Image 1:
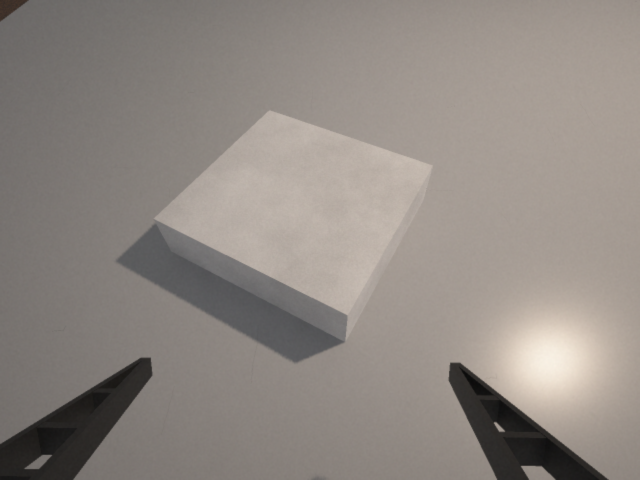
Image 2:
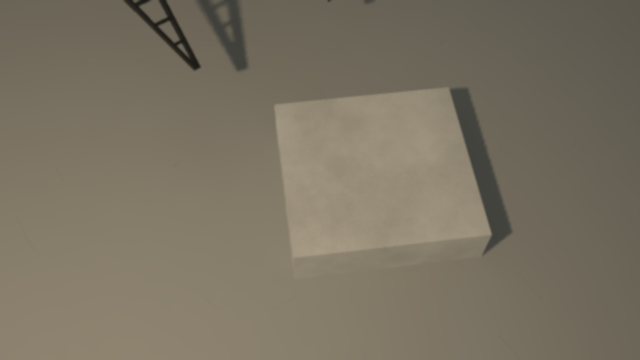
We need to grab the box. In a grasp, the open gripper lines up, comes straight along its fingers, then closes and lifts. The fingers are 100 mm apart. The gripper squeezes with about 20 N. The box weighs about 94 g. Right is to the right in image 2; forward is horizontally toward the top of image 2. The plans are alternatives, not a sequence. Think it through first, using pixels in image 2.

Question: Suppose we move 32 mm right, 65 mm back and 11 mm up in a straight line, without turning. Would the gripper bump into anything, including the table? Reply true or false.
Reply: Path of the gripper's tip: (267, 33) to (316, 103)
Height above the table: 56 mm to 67 mm
Nothing is in the way.
Answer: false

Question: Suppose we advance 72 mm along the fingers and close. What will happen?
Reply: Open fingertips: (253, 169) and (376, 97)
Their height above the table: 9 mm
Way in: clear.
The fingers overlap it by 30 mm from their tips.
They meet a corner or a slope.
That's too steep for friction to hold.
Answer: It slips out as the fingers close.

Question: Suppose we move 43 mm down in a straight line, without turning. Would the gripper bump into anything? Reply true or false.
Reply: Path of the gripper's tip: (267, 33) to (270, 77)
Height above the table: 56 mm to 12 mm
Nothing is in the way.
Answer: false

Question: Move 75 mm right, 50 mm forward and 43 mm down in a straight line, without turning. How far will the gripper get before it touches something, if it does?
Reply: Path of the gripper's tip: (267, 33) to (375, 24)
Height above the table: 56 mm to 13 mm
Nothing is in the way.
Answer: All the way
